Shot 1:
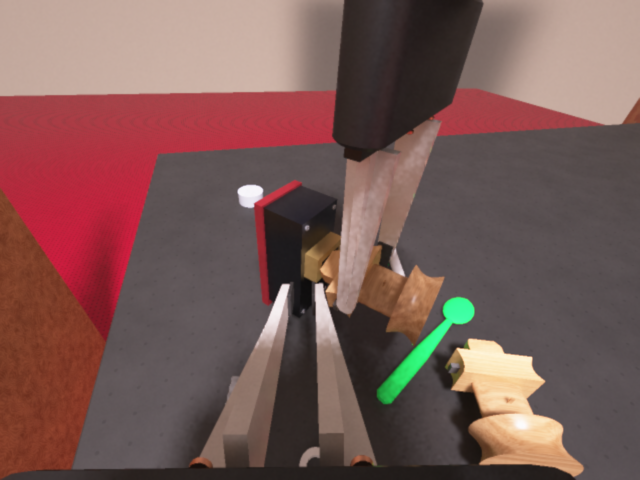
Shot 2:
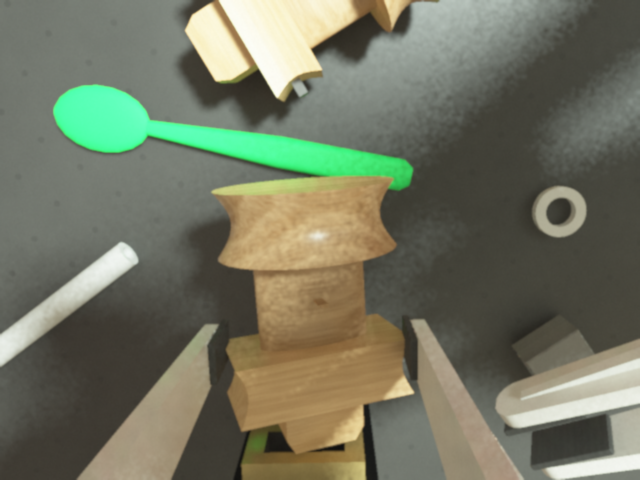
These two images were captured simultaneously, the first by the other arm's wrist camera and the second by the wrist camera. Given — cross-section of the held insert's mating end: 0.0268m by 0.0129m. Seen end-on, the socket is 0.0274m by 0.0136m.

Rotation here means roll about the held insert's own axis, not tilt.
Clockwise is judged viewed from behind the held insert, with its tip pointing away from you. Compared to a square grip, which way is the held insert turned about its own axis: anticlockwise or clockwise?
anticlockwise
